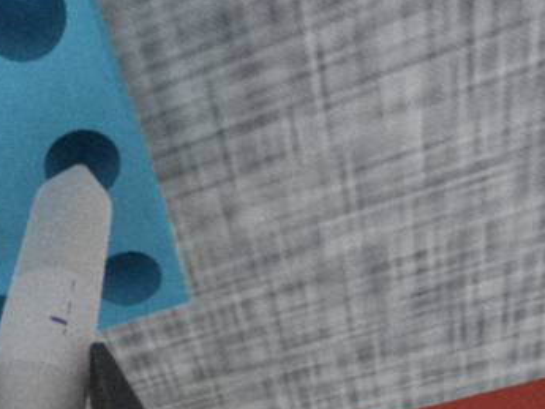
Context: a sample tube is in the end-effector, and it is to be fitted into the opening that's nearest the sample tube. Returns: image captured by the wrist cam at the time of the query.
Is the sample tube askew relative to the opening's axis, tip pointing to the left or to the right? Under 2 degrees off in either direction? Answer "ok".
Right
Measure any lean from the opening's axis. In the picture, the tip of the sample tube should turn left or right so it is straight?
left
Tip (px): [79, 172]
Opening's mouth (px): [82, 166]
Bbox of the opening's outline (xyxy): [43, 129, 120, 200]
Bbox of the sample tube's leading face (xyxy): [70, 164, 88, 181]
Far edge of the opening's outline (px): [86, 199]
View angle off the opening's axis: 28 degrees
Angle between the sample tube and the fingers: 17 degrees
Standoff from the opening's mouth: 4 mm
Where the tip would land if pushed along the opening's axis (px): [79, 166]
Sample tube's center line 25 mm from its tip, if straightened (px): [84, 219]
